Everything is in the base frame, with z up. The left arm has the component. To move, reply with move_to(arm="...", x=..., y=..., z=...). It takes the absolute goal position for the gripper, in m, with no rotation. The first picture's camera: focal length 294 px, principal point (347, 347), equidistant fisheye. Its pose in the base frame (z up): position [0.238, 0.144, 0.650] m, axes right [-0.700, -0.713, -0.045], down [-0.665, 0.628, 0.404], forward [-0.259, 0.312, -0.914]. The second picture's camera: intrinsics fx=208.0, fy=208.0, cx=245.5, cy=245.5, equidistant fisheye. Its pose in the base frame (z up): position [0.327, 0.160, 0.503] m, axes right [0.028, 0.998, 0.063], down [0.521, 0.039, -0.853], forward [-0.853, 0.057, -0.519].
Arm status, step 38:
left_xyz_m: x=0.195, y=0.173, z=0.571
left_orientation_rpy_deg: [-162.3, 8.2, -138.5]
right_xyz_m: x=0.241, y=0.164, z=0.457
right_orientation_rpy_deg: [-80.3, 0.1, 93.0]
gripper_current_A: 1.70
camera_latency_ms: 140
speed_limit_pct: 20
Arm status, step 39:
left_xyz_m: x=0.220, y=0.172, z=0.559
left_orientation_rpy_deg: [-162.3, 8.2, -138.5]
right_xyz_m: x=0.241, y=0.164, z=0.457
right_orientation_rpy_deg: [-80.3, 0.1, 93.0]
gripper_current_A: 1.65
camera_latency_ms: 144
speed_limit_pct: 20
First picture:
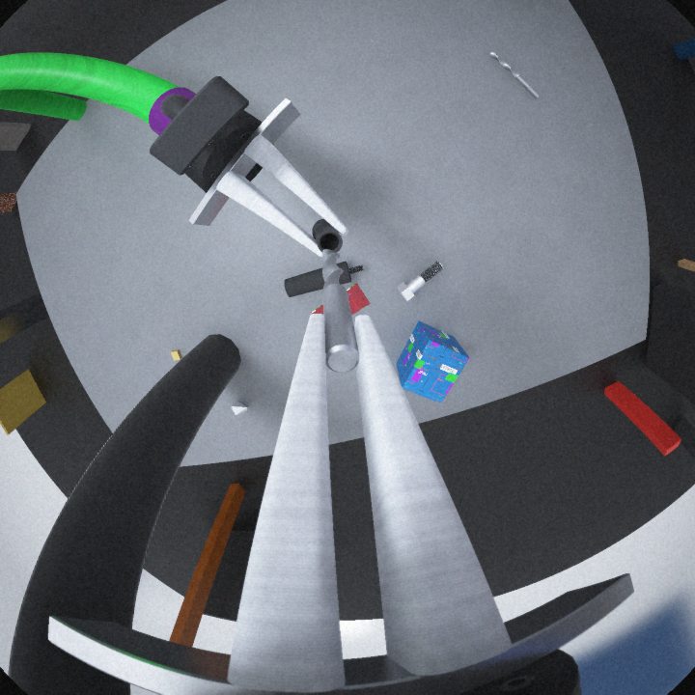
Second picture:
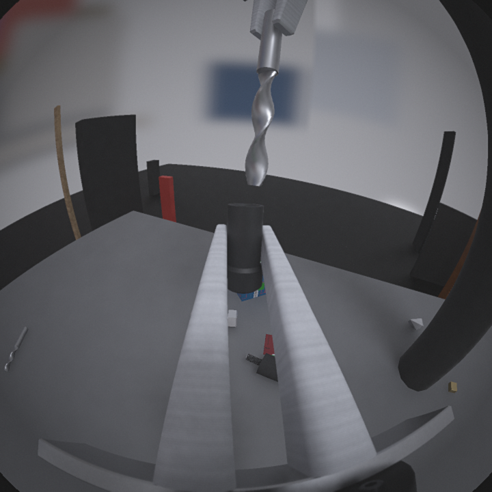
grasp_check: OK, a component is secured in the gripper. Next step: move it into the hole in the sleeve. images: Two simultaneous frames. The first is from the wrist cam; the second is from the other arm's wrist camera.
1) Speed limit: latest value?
20%

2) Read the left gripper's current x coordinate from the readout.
0.220

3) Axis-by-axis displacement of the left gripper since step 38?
x=0.025, y=-0.001, z=-0.012

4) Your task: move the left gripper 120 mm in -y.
move_to(arm="left", x=0.220, y=0.052, z=0.559)
